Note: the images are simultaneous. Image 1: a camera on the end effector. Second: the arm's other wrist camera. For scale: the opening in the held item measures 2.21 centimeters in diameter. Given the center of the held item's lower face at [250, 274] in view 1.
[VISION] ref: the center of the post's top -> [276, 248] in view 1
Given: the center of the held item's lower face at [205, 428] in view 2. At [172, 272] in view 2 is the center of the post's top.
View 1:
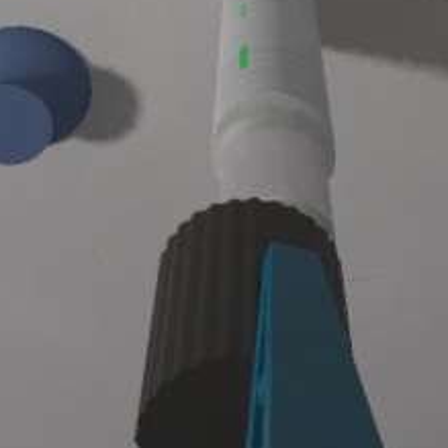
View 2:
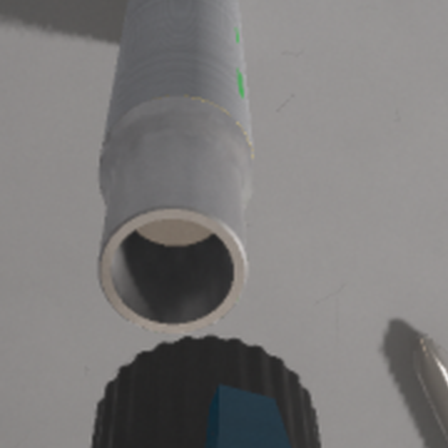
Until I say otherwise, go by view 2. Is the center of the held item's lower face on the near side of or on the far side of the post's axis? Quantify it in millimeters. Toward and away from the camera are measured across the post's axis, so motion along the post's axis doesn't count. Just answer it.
10.0 mm to the far side
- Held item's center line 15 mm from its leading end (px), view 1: [249, 361]
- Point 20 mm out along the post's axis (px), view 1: [279, 346]
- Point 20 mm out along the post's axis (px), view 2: [168, 378]
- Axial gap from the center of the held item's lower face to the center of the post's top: 16.9 mm
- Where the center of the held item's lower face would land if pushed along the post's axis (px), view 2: [205, 335]
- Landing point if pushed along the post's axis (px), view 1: [250, 198]
